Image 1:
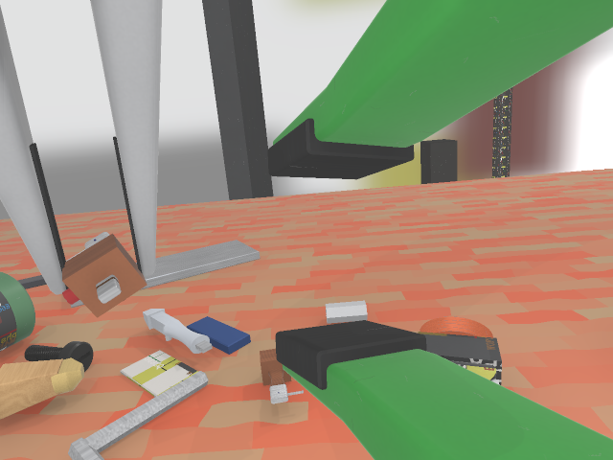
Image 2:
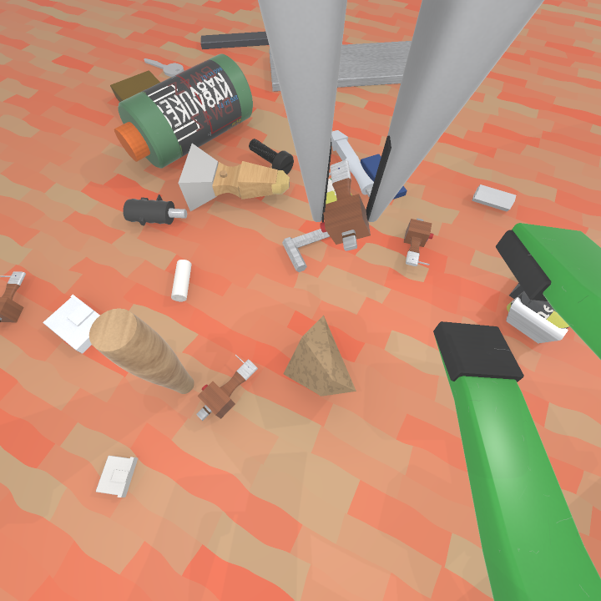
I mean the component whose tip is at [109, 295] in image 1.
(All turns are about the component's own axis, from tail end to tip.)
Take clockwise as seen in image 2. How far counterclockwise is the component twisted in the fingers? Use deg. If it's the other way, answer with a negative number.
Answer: 23.4

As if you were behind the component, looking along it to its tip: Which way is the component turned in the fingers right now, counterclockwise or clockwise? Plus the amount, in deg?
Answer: 23.4° clockwise
